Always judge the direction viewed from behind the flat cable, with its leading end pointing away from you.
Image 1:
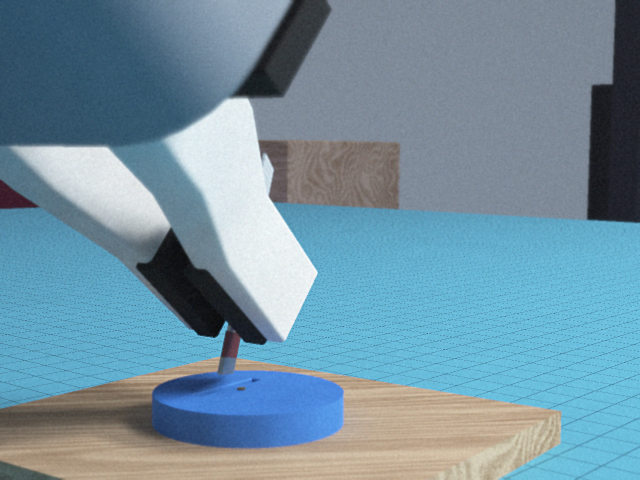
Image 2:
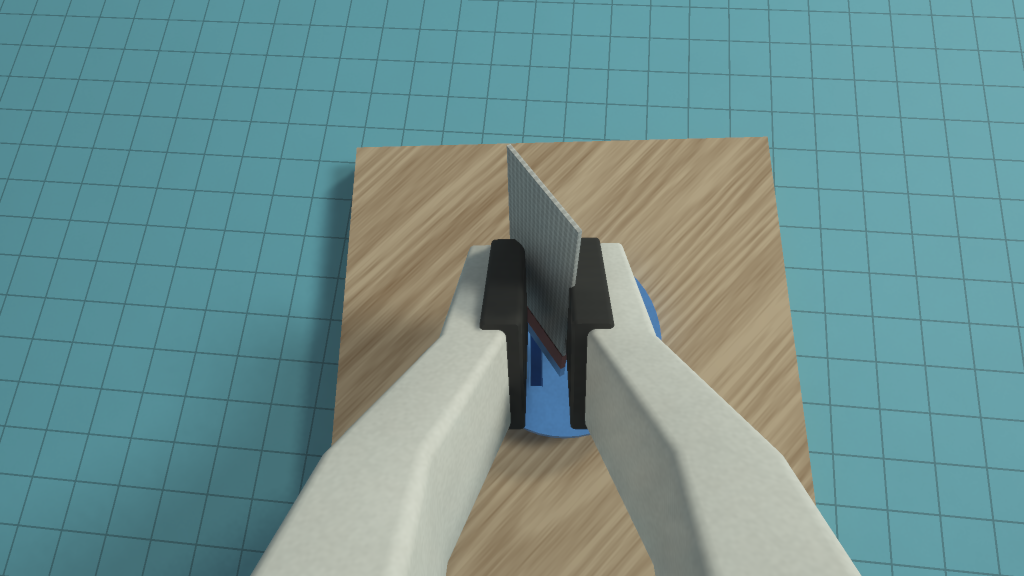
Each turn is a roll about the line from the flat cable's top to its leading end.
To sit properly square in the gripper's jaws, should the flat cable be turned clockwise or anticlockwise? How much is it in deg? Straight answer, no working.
clockwise, 32°
